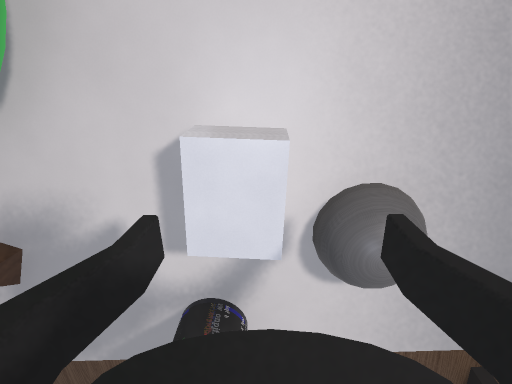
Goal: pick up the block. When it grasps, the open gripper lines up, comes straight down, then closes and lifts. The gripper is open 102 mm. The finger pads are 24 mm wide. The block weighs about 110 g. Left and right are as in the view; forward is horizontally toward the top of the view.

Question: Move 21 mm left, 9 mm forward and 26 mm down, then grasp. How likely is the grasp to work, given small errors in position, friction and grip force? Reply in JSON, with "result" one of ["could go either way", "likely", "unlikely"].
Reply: {"result": "could go either way"}

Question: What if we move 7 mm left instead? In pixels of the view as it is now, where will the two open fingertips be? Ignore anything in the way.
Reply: [145, 237] and [366, 237]
